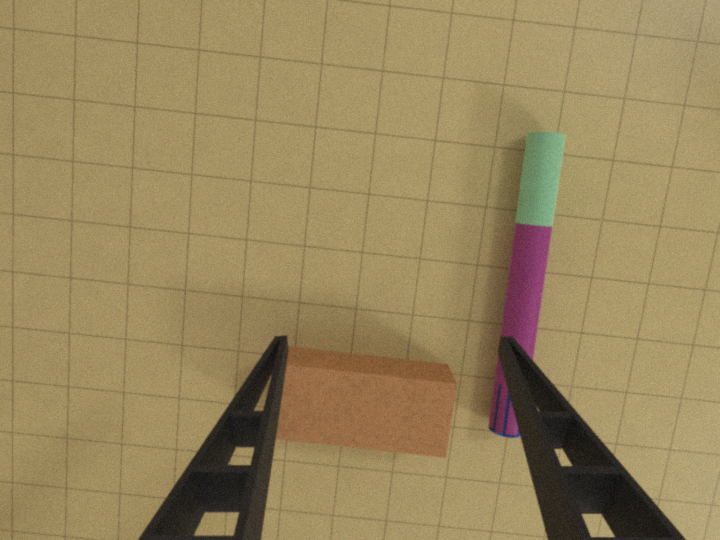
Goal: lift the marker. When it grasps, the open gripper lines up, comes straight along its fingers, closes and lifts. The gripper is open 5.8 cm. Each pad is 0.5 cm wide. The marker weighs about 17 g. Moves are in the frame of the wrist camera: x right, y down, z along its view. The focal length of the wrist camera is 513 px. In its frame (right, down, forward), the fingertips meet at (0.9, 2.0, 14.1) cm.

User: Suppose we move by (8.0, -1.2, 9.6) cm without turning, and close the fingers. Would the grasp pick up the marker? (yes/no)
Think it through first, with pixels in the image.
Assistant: Open fingertips: (489, 286) and (615, 287)
Their height above the table: 0.9 cm
Way in: clear.
The fingers overlap it by 0.9 cm from their tips.
Width at the pads: 1.5 cm
Once gripped, the pads press on it about 5° from head-on.
Weight: about 17 g
Center of mass: (524, 288)
The pads can hold that.
Answer: yes
